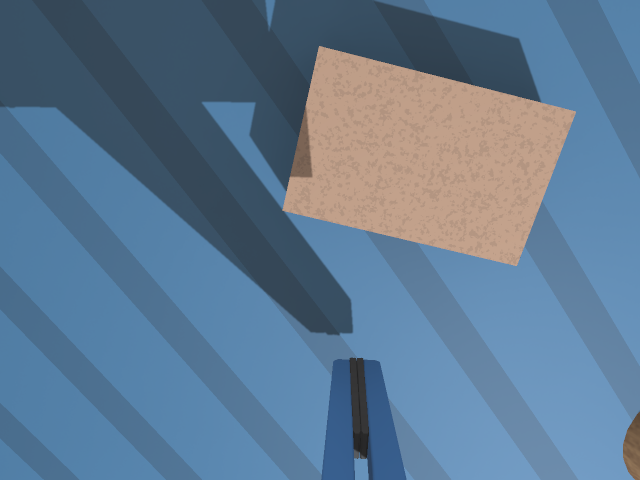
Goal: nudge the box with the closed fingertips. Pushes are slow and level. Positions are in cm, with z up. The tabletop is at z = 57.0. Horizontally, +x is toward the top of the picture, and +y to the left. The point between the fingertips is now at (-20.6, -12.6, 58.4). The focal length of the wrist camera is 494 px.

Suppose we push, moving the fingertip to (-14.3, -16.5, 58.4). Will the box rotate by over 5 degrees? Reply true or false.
true

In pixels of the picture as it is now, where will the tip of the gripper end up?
(498, 178)

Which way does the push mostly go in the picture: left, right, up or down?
up
